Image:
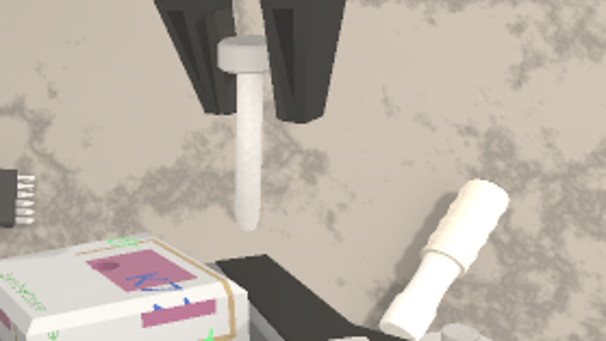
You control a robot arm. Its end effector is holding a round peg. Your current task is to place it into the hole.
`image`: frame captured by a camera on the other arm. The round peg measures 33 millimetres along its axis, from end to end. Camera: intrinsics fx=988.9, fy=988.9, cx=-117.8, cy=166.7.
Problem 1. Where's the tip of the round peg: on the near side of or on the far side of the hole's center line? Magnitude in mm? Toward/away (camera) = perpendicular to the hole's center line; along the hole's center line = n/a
far side, 16.1 mm
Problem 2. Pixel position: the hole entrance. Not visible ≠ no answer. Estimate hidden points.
(105, 266)
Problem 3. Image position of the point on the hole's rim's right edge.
(119, 265)
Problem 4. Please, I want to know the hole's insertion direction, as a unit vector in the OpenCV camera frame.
[0.13, 0.97, 0.21]
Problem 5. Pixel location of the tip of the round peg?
(247, 228)
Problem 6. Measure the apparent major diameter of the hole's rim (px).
29 px
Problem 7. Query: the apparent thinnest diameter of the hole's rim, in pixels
9 px
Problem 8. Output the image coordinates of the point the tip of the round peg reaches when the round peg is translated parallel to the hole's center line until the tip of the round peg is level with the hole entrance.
(247, 229)
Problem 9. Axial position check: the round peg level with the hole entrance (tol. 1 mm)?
yes
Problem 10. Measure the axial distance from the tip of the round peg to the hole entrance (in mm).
0.3 mm
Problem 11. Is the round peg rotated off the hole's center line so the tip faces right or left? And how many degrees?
left, 4 degrees
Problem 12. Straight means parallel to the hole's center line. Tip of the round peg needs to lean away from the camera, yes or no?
No
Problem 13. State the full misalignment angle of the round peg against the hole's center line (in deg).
5 degrees
